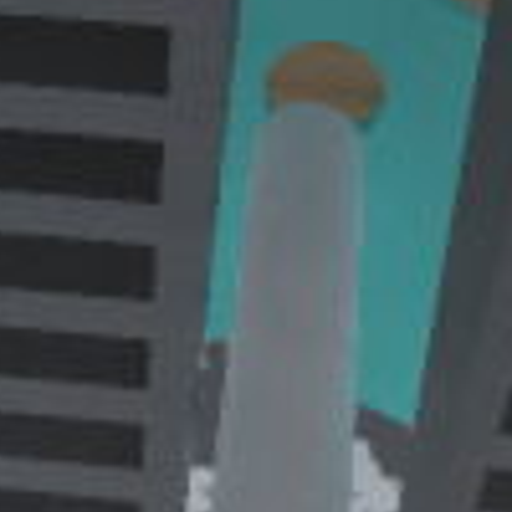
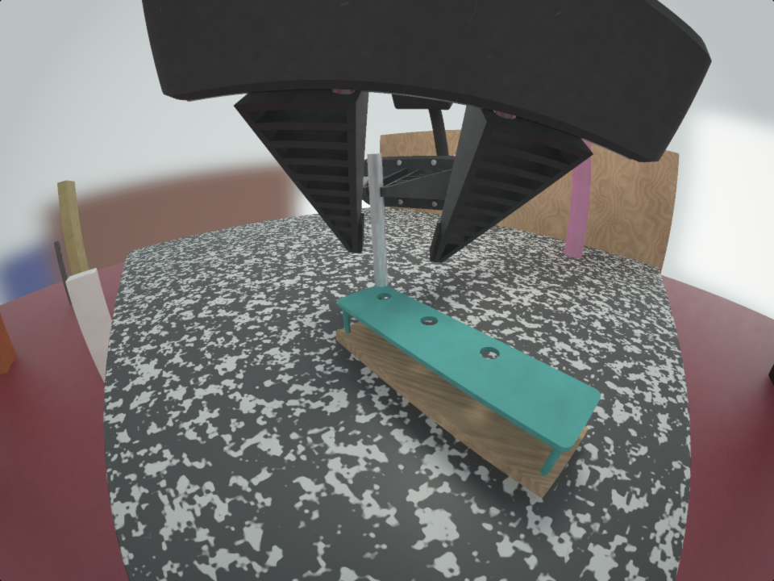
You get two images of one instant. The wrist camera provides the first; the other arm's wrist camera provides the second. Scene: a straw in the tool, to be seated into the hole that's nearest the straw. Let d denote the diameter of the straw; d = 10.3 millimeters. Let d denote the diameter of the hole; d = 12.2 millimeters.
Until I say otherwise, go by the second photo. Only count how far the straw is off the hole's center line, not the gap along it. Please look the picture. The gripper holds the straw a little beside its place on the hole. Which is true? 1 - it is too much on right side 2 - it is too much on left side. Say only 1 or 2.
2
